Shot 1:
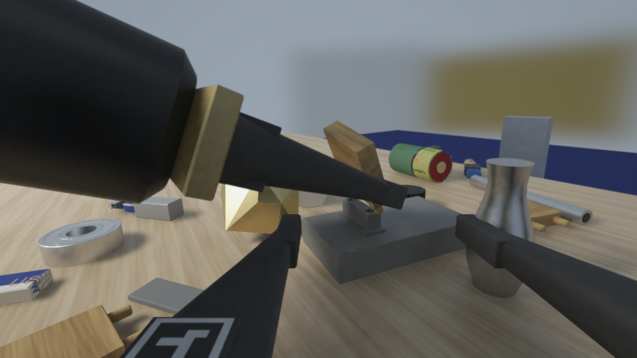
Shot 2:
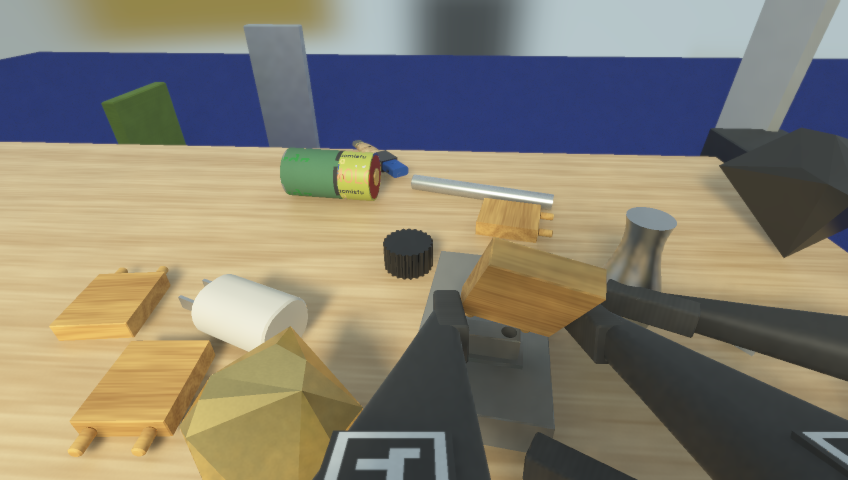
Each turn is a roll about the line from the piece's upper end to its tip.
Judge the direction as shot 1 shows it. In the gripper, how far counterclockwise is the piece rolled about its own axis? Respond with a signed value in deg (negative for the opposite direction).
-14
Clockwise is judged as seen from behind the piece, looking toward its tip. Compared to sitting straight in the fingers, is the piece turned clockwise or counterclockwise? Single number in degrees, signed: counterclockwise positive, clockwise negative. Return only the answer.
-14
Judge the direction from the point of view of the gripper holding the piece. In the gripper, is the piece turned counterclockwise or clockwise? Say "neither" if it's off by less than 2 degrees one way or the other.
Clockwise
